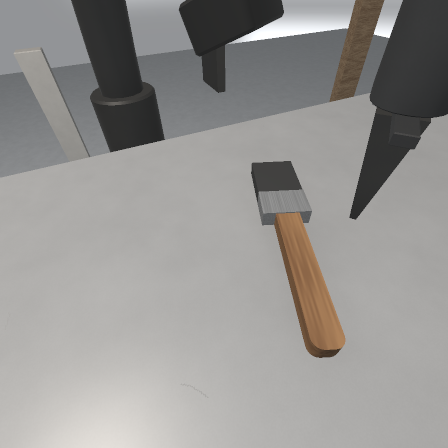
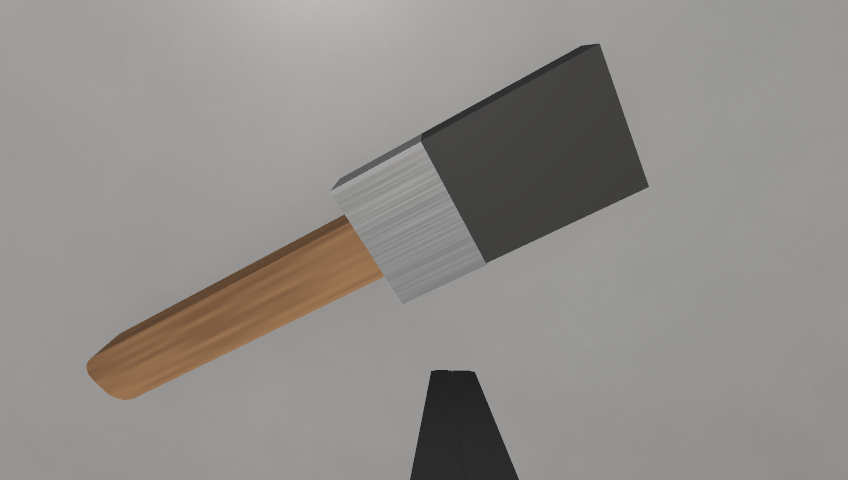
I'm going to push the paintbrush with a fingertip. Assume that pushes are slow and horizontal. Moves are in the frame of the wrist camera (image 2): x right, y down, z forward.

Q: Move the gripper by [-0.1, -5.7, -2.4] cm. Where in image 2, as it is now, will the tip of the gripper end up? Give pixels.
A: [454, 188]

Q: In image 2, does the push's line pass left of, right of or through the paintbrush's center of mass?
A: Right of it

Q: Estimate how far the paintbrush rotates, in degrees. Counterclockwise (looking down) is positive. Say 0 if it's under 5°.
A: 17
